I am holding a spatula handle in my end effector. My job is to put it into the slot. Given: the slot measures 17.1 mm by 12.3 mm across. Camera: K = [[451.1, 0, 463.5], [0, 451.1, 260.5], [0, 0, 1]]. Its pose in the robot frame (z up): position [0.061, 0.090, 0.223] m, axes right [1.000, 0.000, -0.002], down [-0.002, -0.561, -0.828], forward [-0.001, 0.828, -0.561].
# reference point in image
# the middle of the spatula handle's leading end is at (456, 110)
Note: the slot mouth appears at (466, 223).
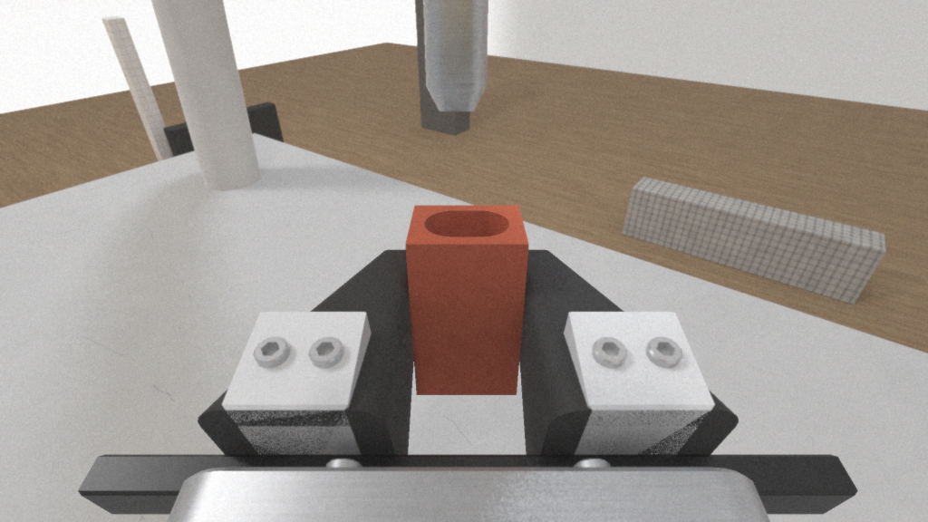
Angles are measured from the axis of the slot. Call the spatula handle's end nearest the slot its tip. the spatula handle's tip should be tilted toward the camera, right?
no
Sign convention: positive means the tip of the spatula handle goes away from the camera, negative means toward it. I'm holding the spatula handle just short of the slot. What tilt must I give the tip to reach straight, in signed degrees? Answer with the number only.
5
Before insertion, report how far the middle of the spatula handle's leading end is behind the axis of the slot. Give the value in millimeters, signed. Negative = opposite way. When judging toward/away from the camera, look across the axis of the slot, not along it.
0
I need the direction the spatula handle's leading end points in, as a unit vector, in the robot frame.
[0.00, -0.15, -0.99]
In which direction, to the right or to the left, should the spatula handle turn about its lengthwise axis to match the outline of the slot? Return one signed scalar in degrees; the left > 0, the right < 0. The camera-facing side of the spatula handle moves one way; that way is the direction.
0
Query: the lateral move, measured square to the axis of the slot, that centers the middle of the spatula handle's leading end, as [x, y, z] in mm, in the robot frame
[1.9, 0.1, 0.0]
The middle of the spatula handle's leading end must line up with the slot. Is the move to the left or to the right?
Right
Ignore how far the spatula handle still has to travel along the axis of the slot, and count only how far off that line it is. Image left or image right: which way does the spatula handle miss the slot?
Image left
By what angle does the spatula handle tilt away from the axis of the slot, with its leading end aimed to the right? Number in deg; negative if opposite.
0
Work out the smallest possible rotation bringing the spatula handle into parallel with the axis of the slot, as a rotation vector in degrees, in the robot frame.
[5, 0, 0]
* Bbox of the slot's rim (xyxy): [424, 210, 509, 236]
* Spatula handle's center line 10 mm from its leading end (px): (456, 47)
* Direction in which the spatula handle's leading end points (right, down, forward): [0.00, 0.90, 0.43]
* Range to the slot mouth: 9.1 cm
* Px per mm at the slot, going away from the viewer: 2.1
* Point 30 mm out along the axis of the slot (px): (467, 61)
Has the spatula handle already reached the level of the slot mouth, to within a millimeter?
No
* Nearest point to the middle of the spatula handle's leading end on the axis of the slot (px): (467, 110)
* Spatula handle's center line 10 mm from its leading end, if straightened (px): (456, 47)
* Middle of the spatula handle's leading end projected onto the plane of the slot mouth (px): (457, 223)
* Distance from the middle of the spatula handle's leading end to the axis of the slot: 2 mm
